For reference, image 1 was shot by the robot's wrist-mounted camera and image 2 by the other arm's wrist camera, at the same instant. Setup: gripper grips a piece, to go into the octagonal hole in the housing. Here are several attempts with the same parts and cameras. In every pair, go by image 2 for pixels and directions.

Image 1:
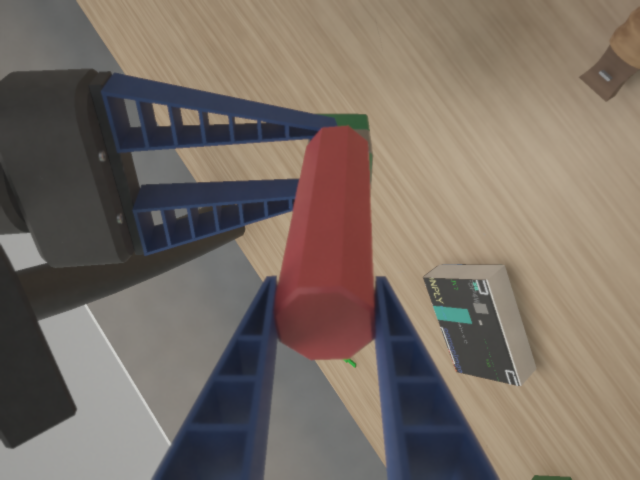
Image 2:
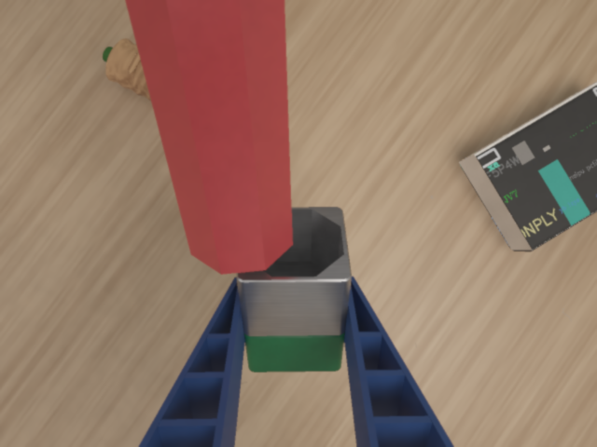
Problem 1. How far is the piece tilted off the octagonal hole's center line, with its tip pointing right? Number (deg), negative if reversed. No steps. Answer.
1

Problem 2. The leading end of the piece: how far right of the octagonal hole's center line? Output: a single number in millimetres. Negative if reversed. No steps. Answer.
-15.0
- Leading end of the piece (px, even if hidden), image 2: (241, 237)
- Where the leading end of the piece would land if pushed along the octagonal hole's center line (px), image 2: (242, 242)

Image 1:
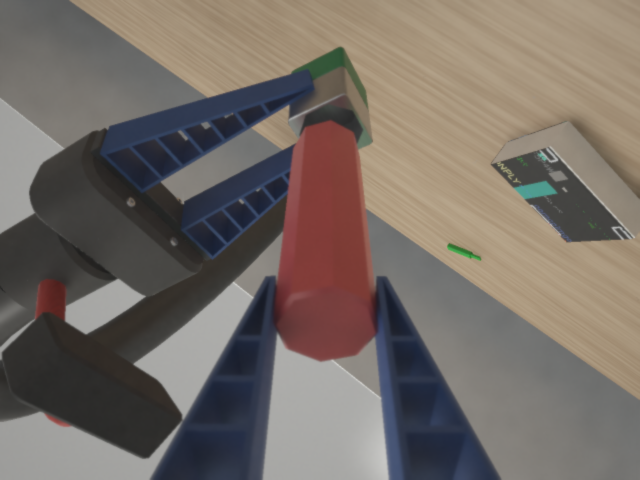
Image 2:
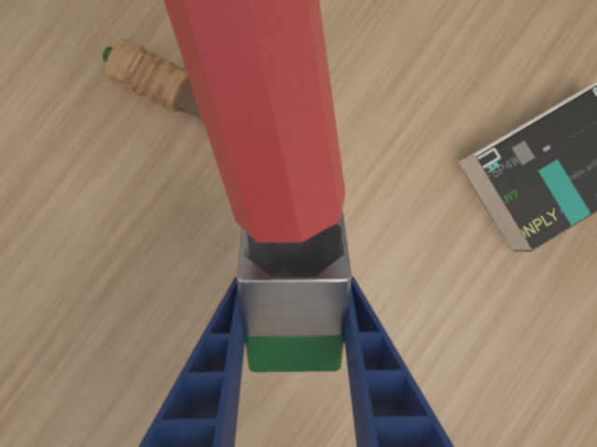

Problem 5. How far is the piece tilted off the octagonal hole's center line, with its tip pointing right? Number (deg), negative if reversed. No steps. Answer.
10

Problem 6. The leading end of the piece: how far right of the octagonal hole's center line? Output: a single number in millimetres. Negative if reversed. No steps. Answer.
-0.5
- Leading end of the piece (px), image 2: (291, 211)
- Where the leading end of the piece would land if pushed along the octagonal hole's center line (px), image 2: (292, 246)

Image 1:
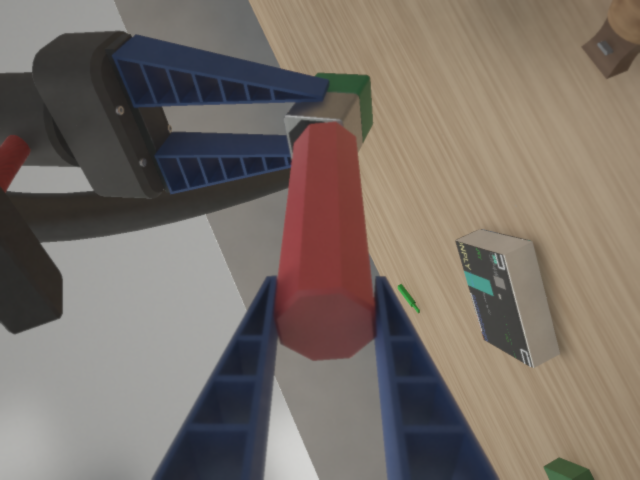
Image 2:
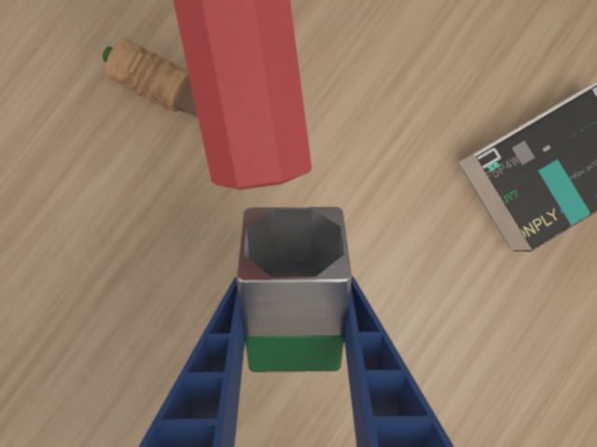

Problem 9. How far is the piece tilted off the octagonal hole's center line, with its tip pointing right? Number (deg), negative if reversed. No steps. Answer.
7

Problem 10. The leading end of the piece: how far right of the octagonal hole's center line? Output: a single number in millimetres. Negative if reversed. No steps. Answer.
-8.1
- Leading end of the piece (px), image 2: (263, 174)
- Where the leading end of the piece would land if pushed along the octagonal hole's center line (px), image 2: (265, 214)

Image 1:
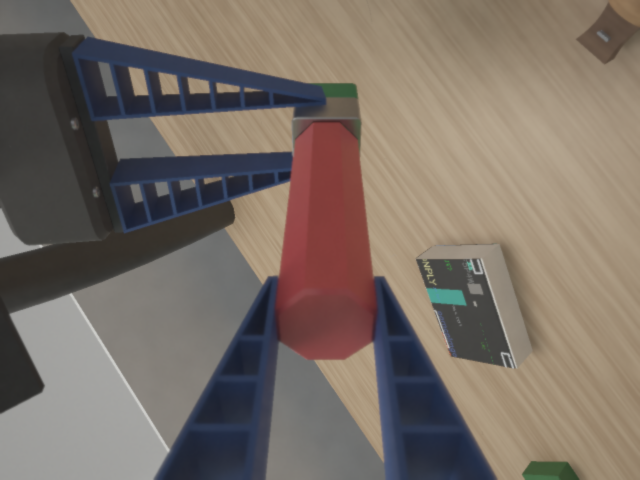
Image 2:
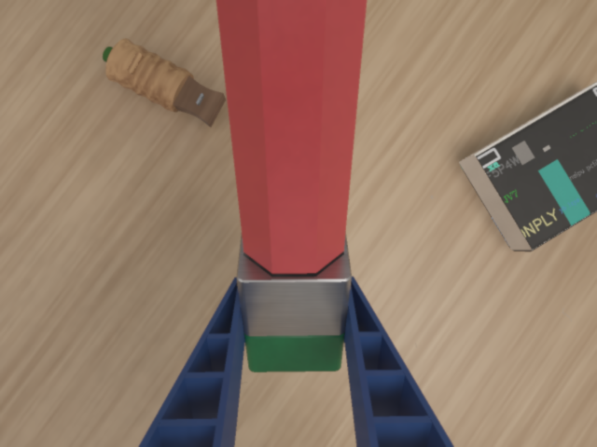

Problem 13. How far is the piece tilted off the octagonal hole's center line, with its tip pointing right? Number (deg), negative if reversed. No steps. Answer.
0

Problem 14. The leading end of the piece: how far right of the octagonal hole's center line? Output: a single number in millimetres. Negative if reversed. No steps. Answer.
0.0
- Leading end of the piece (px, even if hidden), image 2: (293, 240)
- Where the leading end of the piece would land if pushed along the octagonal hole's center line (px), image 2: (293, 240)

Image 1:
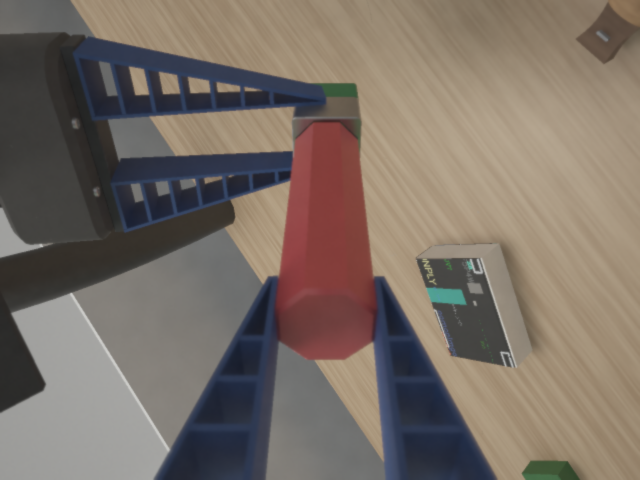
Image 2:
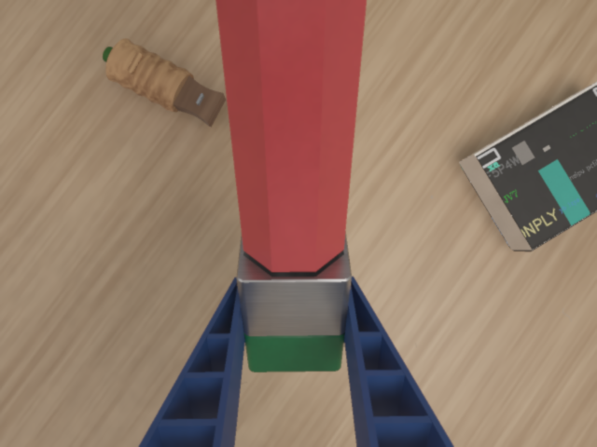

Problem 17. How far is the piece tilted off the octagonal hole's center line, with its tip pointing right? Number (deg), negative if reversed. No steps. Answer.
0

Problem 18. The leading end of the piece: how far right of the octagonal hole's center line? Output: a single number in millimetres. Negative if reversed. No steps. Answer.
0.0
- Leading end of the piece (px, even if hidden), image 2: (293, 238)
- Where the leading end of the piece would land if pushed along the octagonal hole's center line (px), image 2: (293, 240)

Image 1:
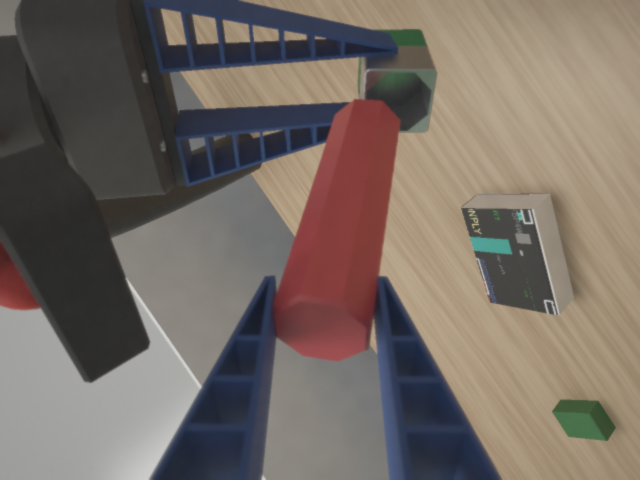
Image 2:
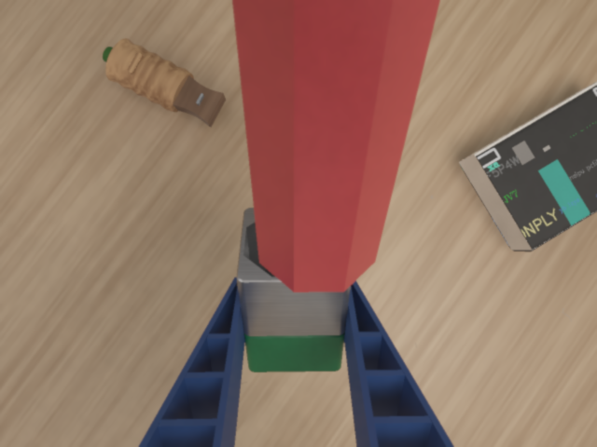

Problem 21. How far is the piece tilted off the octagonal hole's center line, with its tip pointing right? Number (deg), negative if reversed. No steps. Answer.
-1

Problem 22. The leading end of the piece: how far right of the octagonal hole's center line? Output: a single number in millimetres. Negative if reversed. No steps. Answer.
6.2
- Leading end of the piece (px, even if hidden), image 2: (316, 245)
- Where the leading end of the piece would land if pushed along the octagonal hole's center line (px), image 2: (315, 276)
